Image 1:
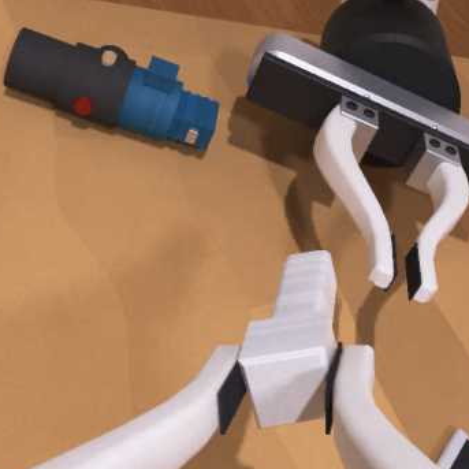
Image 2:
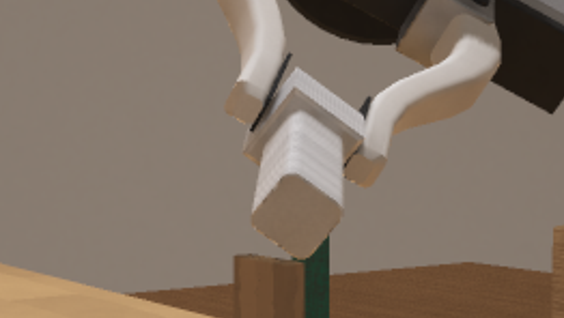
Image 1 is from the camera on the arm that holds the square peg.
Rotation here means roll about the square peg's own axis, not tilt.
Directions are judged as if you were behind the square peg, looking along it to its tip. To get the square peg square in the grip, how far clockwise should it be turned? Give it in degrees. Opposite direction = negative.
8.6
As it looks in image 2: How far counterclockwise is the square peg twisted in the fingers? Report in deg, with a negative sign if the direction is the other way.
-8.6
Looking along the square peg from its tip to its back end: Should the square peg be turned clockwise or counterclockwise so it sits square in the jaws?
counterclockwise
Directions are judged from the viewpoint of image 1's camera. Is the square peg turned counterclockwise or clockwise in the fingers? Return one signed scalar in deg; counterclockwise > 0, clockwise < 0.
8.6
